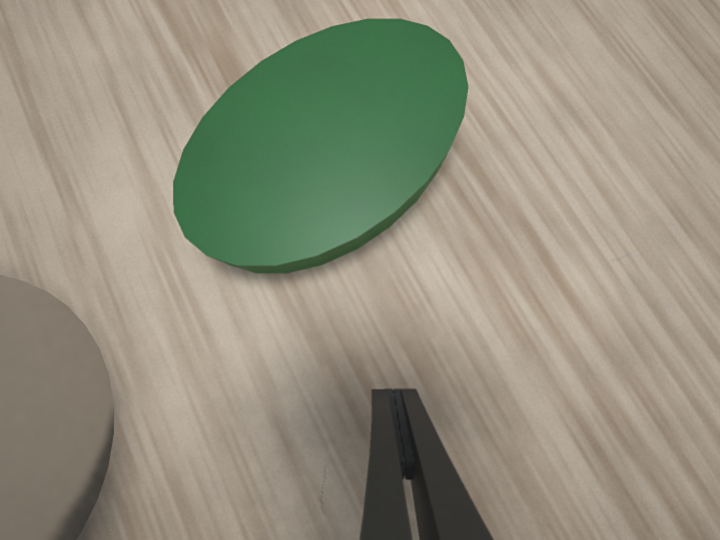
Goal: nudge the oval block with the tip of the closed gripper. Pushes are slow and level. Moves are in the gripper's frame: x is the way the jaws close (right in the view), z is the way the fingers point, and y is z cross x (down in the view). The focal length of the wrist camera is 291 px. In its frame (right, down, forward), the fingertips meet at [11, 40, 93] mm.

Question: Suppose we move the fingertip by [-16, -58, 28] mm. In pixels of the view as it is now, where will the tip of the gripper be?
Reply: [344, 203]

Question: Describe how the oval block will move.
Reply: It slides along with almost no turn.

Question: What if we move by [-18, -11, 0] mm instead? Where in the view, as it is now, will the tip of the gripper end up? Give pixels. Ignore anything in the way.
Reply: [334, 365]
